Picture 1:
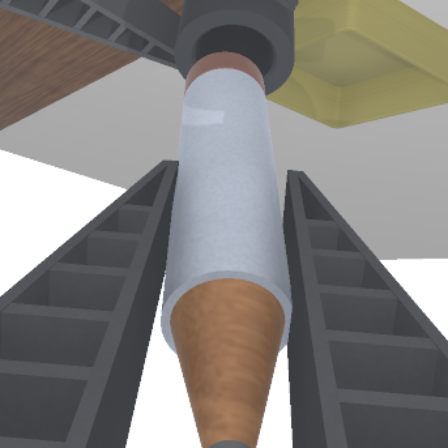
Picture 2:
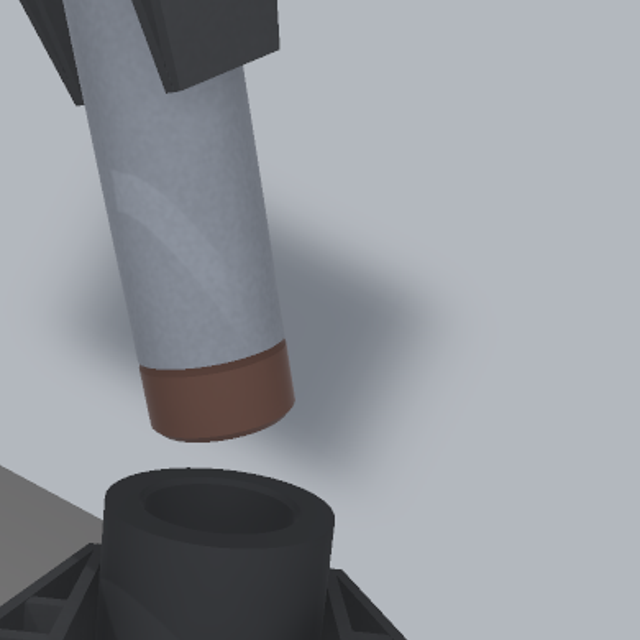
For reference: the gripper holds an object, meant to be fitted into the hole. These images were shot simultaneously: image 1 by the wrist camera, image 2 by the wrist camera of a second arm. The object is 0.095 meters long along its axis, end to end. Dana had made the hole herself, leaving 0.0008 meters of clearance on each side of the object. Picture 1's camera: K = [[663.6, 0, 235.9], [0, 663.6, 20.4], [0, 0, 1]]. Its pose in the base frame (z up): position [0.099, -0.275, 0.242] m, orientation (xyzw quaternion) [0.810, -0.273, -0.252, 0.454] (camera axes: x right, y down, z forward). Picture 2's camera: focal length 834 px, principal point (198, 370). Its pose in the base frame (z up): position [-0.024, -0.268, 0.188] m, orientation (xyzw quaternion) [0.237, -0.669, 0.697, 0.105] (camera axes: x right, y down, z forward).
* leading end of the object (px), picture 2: (223, 417)
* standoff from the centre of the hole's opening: 12.3 mm
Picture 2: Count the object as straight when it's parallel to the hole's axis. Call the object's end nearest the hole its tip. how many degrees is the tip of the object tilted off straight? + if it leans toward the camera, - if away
-6°
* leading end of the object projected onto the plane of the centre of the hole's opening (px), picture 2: (215, 508)
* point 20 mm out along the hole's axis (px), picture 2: (233, 354)
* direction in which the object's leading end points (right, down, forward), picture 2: [0.18, 0.95, 0.27]
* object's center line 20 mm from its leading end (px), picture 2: (195, 263)
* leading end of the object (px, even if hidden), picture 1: (224, 85)
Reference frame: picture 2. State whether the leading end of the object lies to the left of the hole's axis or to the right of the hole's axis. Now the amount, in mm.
0.5 mm left
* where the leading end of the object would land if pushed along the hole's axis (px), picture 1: (228, 52)
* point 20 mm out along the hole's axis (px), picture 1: (228, 114)
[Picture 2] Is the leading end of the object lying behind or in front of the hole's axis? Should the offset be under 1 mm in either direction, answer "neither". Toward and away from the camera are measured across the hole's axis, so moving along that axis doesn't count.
in front
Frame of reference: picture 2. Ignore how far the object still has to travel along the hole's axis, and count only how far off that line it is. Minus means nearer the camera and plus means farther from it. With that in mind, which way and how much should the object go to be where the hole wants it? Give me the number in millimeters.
+2.3 mm
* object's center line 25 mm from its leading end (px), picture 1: (225, 143)
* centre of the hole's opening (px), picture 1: (234, 58)
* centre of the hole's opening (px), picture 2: (219, 502)
